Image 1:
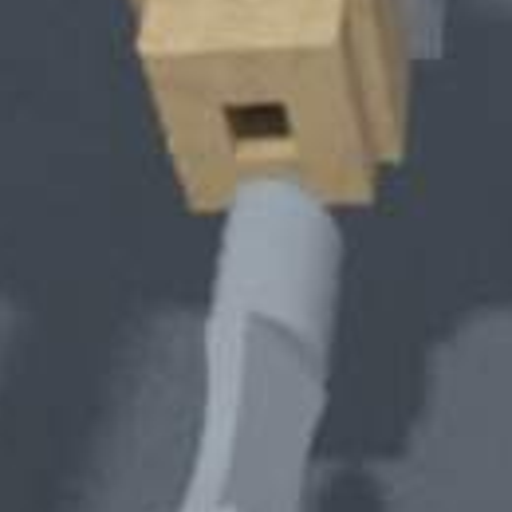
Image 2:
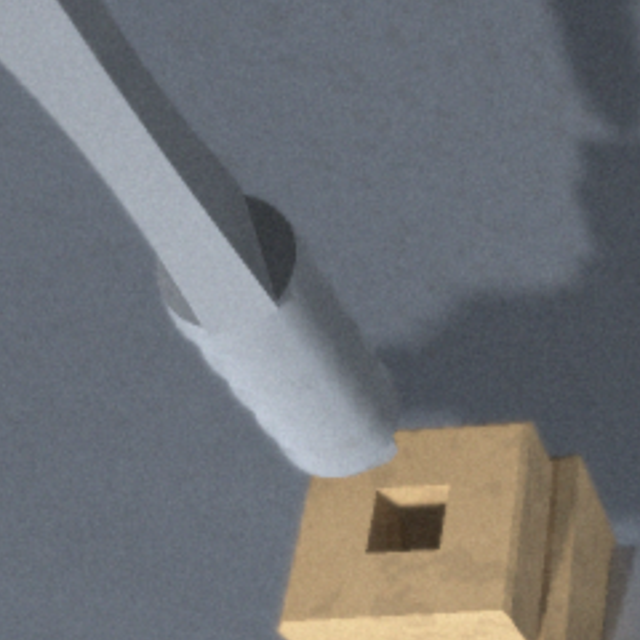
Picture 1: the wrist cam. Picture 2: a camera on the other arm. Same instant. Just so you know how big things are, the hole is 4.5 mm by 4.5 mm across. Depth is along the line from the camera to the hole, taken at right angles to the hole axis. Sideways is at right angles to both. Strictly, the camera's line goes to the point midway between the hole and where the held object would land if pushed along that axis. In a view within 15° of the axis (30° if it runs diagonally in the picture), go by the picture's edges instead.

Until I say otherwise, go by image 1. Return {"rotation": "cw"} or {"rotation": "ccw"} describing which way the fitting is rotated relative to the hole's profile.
{"rotation": "ccw"}
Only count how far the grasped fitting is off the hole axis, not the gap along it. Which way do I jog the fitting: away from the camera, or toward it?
toward
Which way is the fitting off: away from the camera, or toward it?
away
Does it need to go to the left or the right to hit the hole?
left
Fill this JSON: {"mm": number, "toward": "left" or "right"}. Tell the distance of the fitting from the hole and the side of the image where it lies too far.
{"mm": 2.9, "toward": "right"}
